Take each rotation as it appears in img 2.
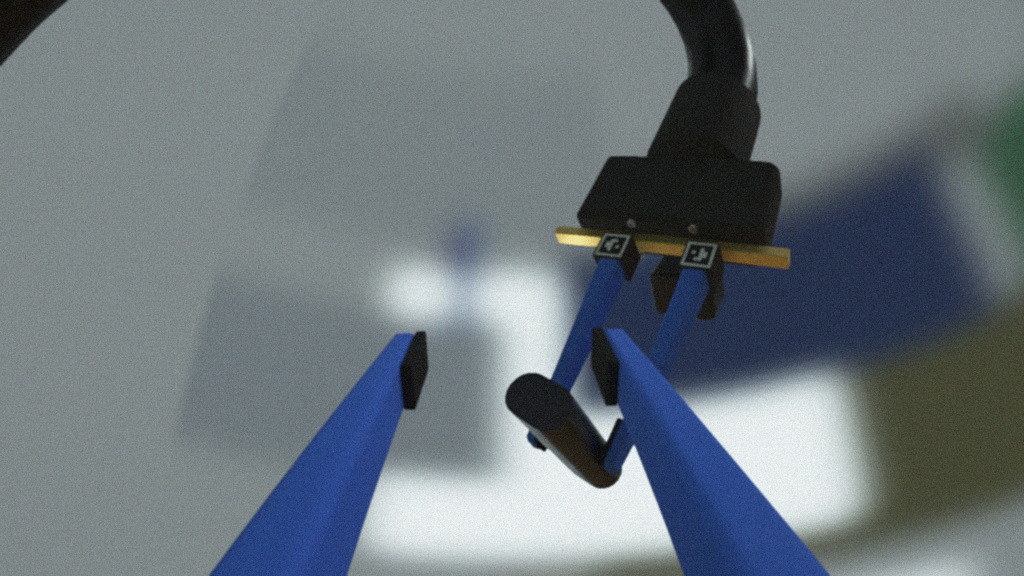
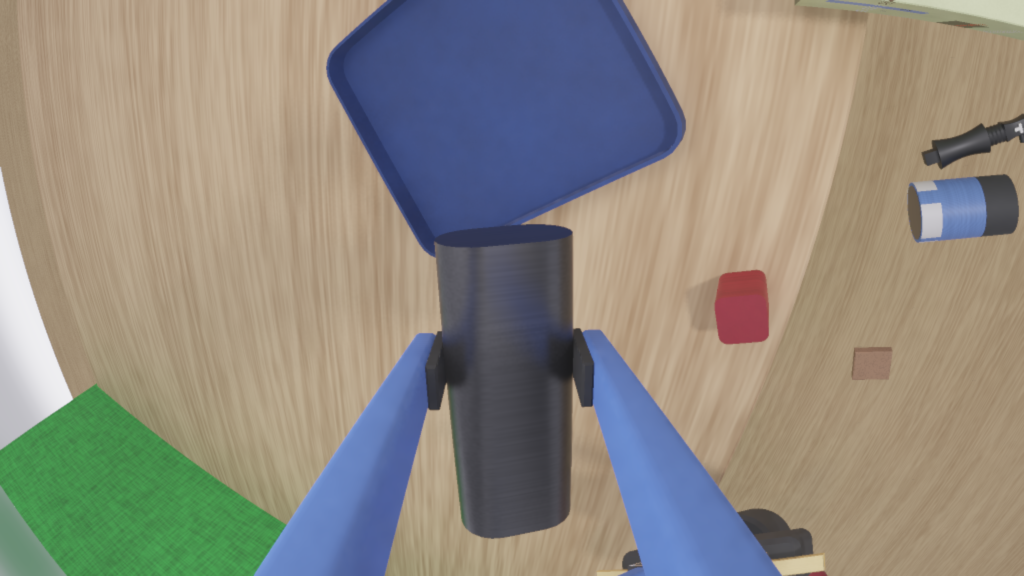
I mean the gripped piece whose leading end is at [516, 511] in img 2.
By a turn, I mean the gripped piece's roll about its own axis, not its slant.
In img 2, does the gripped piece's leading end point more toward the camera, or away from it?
Away
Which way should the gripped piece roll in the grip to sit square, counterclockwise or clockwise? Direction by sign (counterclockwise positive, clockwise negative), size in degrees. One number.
-13
